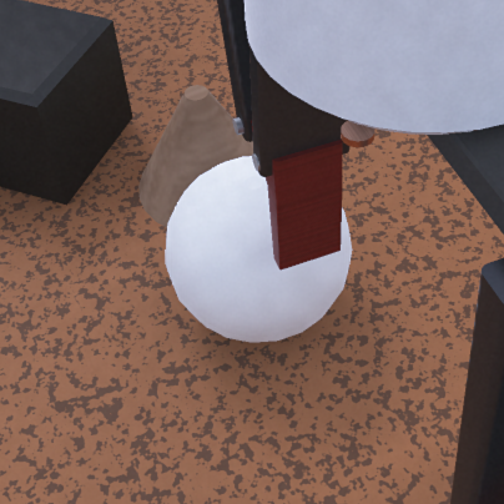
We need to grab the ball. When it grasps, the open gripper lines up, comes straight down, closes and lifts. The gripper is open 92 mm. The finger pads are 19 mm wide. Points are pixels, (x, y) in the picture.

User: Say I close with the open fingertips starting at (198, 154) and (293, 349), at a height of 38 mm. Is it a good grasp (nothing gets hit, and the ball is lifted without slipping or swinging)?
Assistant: Yes.
